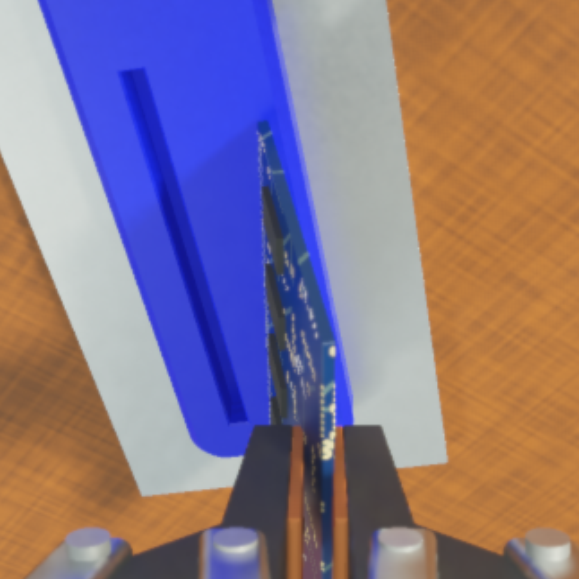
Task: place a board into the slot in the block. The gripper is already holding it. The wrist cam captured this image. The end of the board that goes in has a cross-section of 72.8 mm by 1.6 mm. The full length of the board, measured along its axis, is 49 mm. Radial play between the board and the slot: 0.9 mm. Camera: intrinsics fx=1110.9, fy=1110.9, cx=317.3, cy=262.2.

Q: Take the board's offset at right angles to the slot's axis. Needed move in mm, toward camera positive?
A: 6.1 mm
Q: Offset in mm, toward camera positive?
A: -6.1 mm
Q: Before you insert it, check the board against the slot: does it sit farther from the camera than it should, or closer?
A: Farther
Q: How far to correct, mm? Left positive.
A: 13.2 mm
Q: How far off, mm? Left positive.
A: -13.2 mm
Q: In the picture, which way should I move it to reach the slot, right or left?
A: left
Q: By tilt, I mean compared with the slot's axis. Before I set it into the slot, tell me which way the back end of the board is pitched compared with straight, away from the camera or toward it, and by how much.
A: Toward the camera by 2.4°
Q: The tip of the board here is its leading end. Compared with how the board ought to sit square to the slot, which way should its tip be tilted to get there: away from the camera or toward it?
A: Toward it
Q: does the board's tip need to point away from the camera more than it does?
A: no
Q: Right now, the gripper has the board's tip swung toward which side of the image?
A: Left
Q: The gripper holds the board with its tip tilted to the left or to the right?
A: The tip is tilted to the left.
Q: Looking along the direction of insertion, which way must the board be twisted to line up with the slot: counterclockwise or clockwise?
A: counterclockwise
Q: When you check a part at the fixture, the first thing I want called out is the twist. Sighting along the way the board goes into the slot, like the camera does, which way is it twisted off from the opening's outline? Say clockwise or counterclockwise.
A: clockwise
